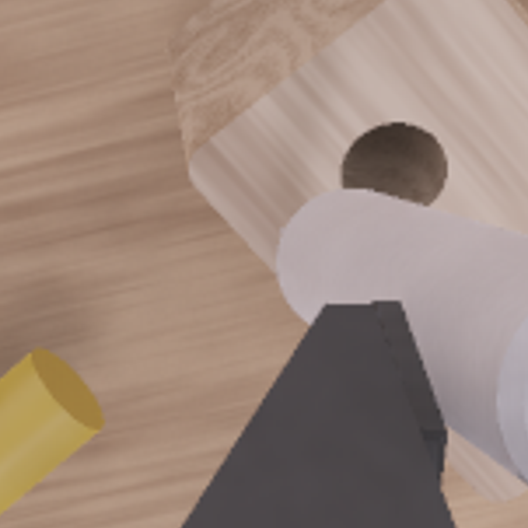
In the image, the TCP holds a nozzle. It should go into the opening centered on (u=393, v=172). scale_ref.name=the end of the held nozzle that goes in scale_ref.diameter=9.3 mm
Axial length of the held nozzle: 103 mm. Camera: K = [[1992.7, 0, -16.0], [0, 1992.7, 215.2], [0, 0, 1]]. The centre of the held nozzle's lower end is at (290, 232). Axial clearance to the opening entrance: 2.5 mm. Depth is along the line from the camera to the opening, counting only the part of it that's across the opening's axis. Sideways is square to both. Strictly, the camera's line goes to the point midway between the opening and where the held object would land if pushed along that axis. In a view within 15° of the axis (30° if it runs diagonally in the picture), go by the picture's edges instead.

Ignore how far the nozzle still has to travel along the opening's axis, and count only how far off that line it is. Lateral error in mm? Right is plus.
-11.5 mm

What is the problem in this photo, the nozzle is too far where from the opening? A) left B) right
A

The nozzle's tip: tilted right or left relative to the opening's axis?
left

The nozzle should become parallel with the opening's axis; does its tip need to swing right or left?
right

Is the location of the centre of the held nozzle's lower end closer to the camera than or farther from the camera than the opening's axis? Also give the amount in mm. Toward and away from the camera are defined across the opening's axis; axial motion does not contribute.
1.4 mm farther

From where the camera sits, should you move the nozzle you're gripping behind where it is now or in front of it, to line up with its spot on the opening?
In front

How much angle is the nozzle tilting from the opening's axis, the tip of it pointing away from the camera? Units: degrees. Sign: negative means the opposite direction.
18

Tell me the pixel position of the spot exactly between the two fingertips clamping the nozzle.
(498, 352)

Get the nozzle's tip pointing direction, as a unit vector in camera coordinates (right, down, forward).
[0.00, -0.07, 1.00]

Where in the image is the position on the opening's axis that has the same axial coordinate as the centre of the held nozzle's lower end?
(398, 182)

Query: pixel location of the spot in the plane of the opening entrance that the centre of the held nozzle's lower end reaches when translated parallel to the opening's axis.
(287, 222)

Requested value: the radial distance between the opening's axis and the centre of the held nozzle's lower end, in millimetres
11.6
